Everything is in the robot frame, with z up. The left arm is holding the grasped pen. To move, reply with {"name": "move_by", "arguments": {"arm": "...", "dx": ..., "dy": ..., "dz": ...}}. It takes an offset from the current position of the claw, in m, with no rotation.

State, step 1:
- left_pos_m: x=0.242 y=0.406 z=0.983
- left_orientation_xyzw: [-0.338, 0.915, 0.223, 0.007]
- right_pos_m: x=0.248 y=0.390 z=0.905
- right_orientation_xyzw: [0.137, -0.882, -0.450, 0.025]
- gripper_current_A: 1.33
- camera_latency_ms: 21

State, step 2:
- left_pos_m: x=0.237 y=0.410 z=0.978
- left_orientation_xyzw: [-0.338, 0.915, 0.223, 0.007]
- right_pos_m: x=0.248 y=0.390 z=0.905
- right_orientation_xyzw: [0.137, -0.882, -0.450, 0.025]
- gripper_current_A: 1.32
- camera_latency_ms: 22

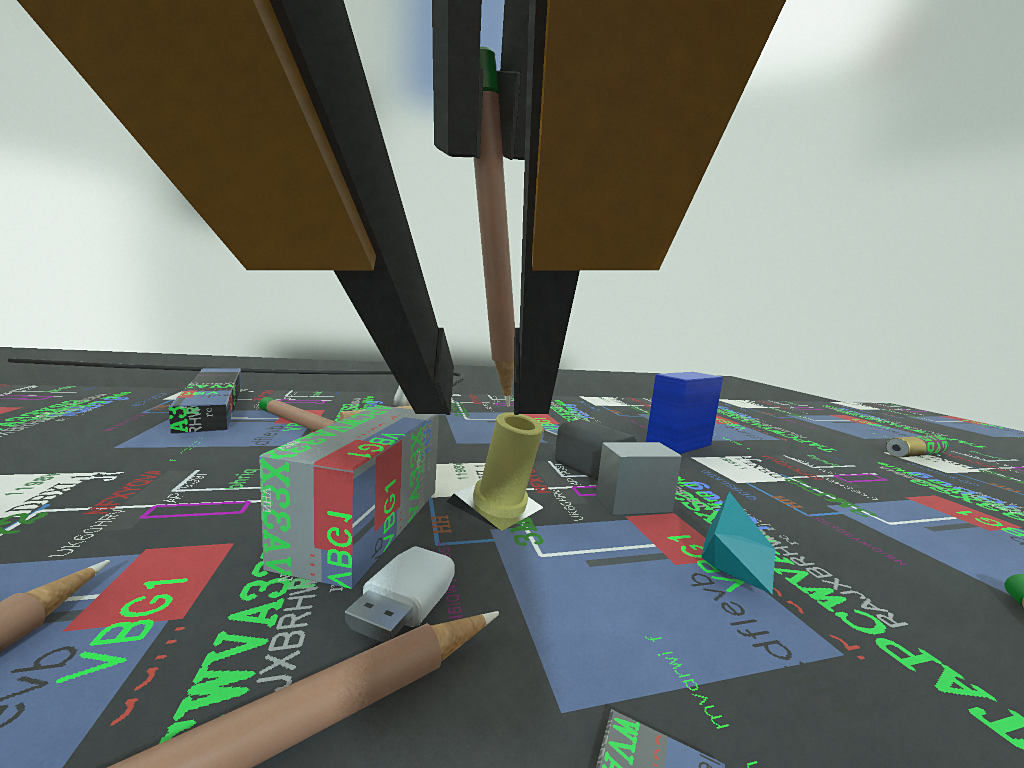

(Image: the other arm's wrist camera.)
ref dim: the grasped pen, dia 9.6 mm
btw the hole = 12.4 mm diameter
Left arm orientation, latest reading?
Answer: [-0.338, 0.915, 0.223, 0.007]
